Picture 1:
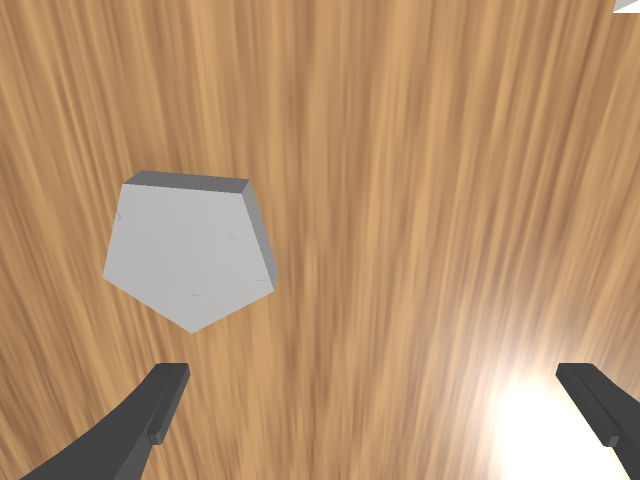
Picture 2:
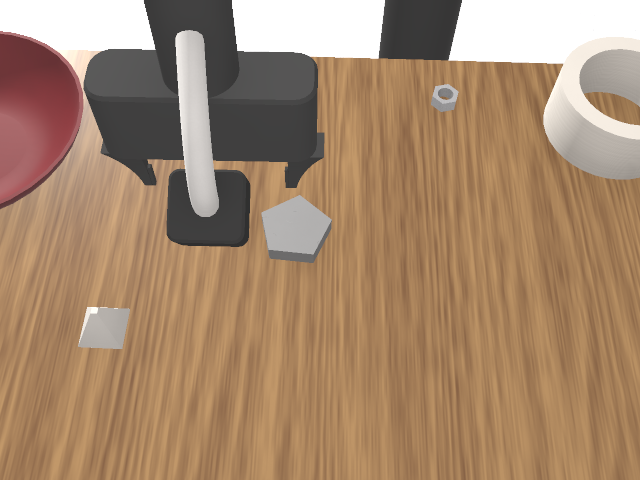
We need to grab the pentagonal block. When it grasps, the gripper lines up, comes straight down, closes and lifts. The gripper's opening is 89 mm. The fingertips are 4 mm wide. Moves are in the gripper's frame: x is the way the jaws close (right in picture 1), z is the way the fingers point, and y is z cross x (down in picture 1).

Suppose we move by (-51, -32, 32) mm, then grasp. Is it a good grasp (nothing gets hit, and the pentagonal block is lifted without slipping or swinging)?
Yes

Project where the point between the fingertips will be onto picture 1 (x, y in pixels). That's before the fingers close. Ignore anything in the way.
(184, 202)

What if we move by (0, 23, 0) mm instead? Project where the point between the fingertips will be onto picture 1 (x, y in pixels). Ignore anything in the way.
(367, 434)

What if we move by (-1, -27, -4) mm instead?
(374, 281)

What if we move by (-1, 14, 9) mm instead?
(361, 382)

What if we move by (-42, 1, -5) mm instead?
(194, 387)

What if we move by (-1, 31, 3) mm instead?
(363, 444)

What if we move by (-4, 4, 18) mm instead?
(351, 333)
